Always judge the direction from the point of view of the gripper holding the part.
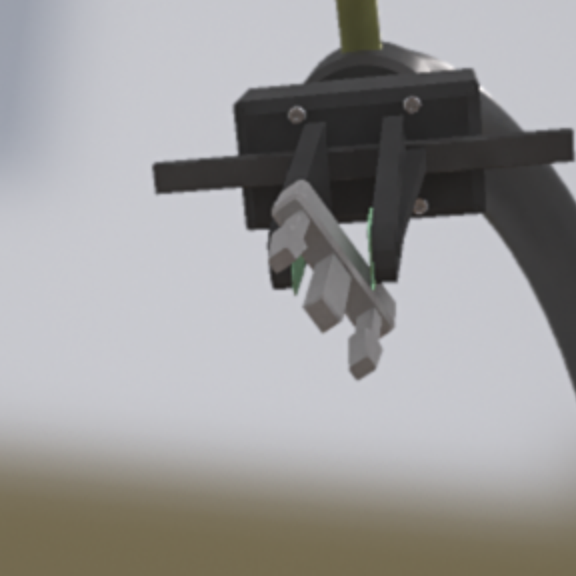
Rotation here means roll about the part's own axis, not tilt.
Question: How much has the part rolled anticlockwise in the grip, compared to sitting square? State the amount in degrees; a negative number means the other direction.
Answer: -30.7
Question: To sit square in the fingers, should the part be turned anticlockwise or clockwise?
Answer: Anticlockwise
